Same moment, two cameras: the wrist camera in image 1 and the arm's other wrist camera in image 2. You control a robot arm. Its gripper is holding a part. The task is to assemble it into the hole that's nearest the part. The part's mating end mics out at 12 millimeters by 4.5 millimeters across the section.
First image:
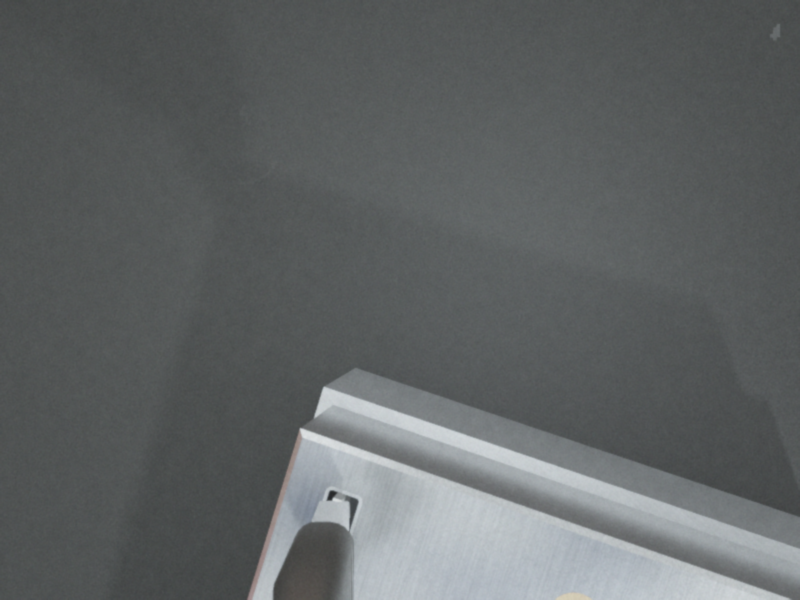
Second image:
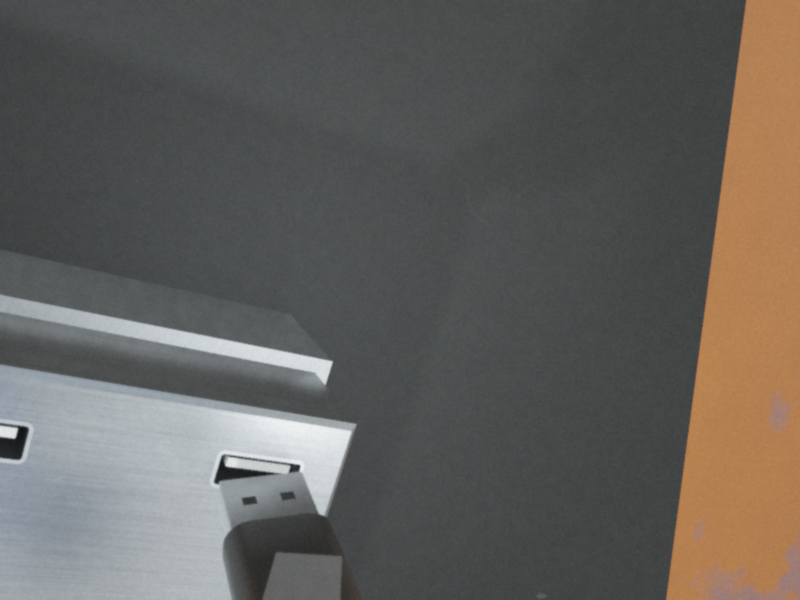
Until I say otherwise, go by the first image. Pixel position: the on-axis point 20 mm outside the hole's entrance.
(299, 581)
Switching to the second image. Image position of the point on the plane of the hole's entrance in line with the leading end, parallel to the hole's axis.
(256, 479)
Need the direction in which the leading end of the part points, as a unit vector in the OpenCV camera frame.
[-0.33, -0.36, 0.87]
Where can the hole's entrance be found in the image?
(258, 473)
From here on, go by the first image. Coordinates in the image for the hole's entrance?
(332, 532)
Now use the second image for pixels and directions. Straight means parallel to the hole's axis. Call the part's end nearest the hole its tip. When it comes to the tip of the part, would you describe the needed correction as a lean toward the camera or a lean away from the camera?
Away
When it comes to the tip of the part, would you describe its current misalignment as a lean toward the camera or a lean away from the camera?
Toward
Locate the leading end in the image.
(260, 488)
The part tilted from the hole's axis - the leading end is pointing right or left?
right
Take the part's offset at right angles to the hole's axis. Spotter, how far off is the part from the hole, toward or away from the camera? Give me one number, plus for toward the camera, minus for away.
-0.7 mm
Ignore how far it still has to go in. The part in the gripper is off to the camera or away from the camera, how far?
Away from the camera, 0.7 mm.
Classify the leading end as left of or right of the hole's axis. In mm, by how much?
0.5 mm left
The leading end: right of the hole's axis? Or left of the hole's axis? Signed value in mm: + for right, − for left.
-0.5
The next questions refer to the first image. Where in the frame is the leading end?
(333, 540)
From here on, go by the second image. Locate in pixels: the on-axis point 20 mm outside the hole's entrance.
(291, 546)
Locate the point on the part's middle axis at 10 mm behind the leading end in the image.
(274, 531)
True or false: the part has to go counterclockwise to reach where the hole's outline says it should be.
False.
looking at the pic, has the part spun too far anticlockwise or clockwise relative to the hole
anticlockwise
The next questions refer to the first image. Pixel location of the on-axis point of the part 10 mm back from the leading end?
(325, 566)
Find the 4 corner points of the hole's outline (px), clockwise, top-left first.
(329, 488), (360, 499), (336, 575), (306, 564)
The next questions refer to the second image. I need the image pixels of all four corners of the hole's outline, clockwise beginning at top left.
(221, 453), (301, 464), (292, 493), (212, 484)
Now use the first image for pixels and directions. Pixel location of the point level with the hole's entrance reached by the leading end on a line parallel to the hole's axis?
(338, 533)
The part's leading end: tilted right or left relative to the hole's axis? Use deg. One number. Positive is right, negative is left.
-6
